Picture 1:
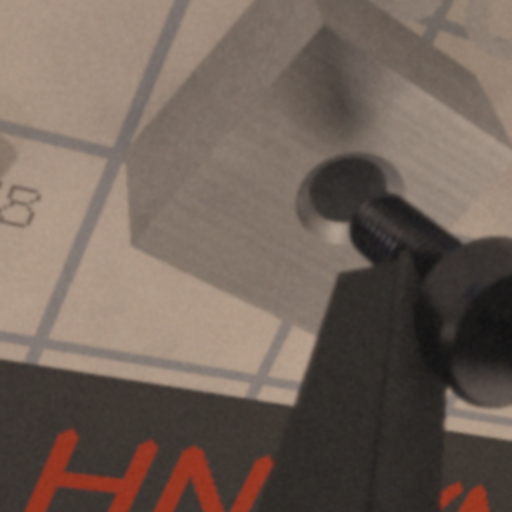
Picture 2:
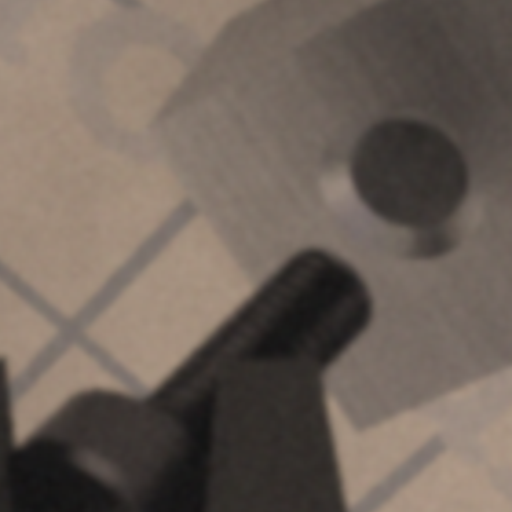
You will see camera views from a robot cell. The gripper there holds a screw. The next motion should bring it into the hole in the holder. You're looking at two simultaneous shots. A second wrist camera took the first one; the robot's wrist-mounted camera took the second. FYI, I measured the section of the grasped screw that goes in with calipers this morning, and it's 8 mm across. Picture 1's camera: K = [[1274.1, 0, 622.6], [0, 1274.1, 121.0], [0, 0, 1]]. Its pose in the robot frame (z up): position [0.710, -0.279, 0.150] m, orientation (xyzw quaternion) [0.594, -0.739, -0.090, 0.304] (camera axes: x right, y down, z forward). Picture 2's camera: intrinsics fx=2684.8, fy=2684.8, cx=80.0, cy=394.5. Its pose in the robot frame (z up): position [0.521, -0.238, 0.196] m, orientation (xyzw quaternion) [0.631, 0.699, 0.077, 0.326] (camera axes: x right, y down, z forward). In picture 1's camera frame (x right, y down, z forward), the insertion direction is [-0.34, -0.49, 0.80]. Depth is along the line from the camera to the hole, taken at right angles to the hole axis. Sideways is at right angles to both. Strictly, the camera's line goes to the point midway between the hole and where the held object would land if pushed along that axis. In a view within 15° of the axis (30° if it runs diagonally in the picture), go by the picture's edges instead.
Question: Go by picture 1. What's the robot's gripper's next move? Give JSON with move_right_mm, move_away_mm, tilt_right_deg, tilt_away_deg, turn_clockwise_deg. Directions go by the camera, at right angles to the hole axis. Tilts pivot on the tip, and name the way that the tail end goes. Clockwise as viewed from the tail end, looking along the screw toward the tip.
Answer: {"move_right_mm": -2.2, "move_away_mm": 3.3, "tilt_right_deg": -16, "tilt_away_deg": 8, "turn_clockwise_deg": 0}
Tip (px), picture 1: [380, 224]
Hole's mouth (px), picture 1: [351, 199]
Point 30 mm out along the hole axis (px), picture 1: [402, 360]
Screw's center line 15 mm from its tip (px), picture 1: [440, 274]
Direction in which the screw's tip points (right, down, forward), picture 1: [-0.56, -0.28, 0.78]
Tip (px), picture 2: [330, 290]
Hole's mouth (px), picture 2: [402, 184]
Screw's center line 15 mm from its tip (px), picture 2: [216, 405]
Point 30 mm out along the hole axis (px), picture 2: [283, 389]
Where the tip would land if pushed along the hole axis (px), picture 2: [372, 218]
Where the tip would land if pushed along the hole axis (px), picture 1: [362, 171]

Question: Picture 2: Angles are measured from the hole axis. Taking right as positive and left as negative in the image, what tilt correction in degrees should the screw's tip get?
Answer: -11°

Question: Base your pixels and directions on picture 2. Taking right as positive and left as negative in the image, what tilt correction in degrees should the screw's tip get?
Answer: -11°
